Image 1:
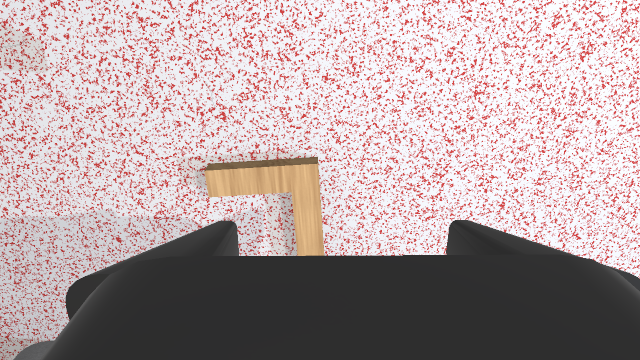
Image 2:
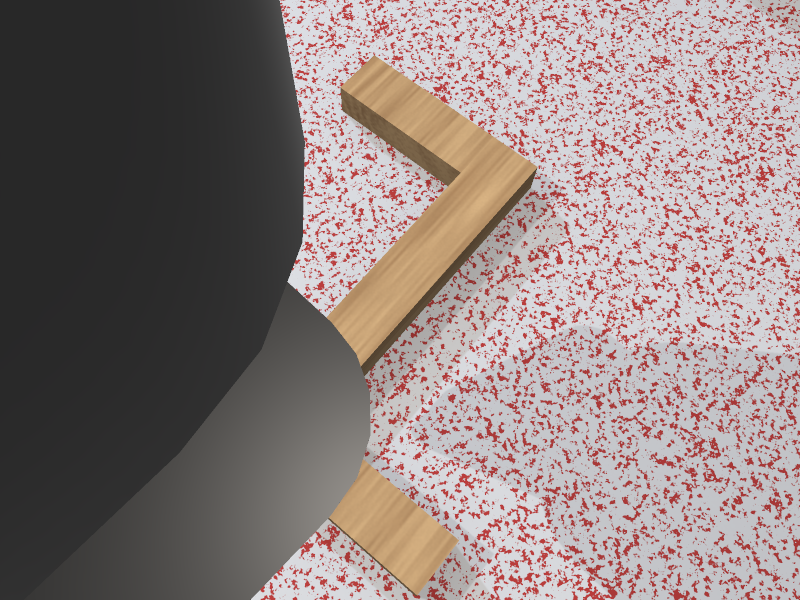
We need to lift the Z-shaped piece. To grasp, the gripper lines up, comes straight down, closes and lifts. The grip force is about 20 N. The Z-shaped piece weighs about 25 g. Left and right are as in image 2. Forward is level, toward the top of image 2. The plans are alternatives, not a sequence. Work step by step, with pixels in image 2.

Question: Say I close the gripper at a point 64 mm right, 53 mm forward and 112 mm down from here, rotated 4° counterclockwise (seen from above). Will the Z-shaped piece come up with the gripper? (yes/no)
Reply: Open fingertips: (329, 197) and (511, 333)
Their height above the table: 7 mm
Way in: clear.
The fingers overlap it by 5 mm from their tips.
Width at the pads: 15 mm
Once gripped, the pads press on it head-on.
Weight: about 25 g
Center of mass: (392, 295), 12 mm horizontally from the middle of where it's gripped
The pads can hold that.
Answer: yes

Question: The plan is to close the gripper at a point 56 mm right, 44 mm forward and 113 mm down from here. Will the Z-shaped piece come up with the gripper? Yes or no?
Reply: Open fingertips: (309, 222) and (480, 374)
Their height above the table: 6 mm
Way in: clear.
The fingers overlap it by 6 mm from their tips.
Width at the pads: 16 mm
Once gripped, the pads press on it head-on.
Weight: about 25 g
Center of mass: (392, 295), 1 mm horizontally from the middle of where it's gripped
The pads can hold that.
Answer: Yes

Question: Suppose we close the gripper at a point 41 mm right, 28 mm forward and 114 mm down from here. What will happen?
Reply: Open fingertips: (254, 273) and (425, 432)
Their height above the table: 4 mm
Way in: clear.
The fingers overlap it by 8 mm from their tips.
Width at the pads: 16 mm
Once gripped, the pads press on it head-on.
Weight: about 25 g
Center of mass: (392, 295), 22 mm horizontally from the middle of where it's gripped
The pads can hold that.
Answer: It's held firmly, and lifts cleanly.
